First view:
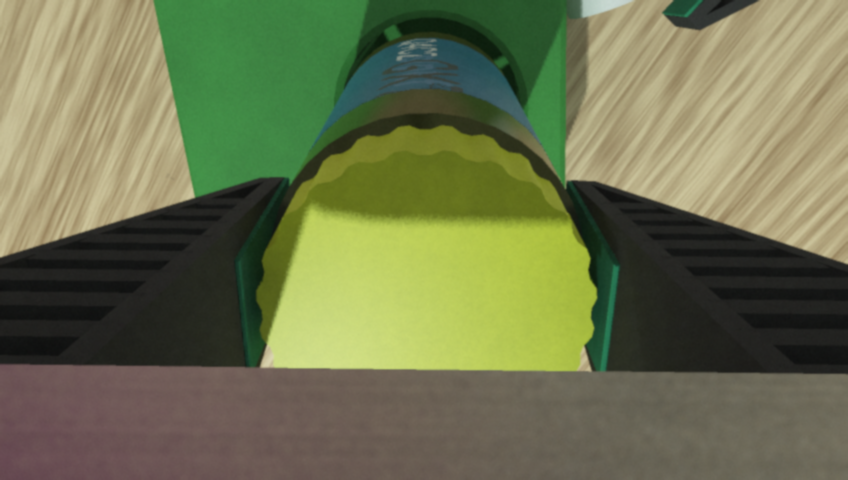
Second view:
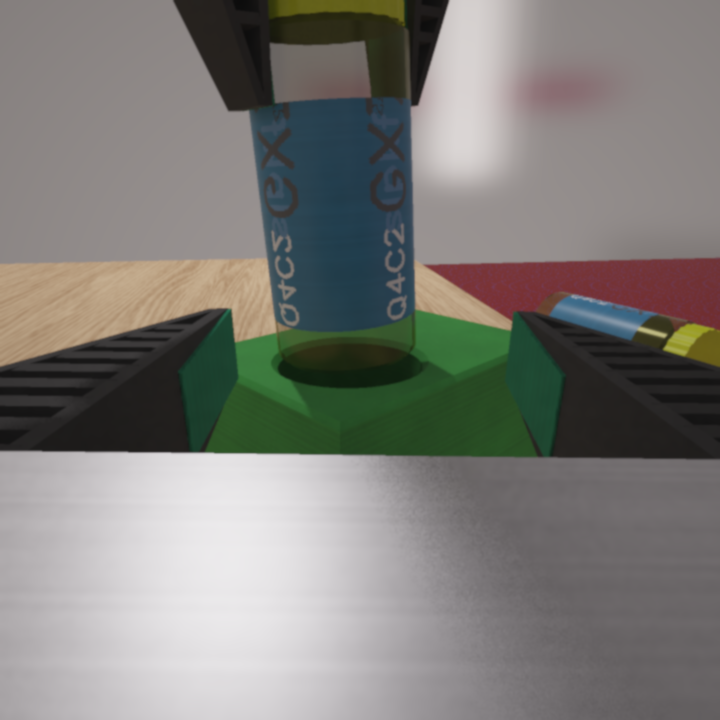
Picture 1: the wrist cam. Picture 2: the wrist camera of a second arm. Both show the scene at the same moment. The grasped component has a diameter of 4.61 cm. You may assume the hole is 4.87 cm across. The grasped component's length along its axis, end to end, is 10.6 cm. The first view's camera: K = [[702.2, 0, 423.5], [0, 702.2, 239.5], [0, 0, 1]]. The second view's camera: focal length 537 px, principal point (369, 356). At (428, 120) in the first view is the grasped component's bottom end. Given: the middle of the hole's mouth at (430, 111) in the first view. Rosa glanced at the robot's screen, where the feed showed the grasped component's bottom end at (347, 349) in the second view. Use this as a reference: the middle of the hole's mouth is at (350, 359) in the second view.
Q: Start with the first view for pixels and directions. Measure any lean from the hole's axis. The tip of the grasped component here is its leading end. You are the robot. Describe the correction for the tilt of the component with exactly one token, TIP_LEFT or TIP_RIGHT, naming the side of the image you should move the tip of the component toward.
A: TIP_RIGHT
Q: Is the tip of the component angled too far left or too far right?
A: Too far left
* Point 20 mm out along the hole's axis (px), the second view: (349, 300)
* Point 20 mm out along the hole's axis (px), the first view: (424, 130)
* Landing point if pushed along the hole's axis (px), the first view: (429, 117)
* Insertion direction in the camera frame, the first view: [0.08, -0.39, 0.92]
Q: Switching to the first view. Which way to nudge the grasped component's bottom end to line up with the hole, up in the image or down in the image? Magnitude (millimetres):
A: Up, 2 mm
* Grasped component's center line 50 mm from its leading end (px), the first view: (427, 179)
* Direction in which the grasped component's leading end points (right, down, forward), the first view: [0.01, -0.39, 0.92]
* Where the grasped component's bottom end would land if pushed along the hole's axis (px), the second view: (347, 357)
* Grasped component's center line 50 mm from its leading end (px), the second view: (336, 195)
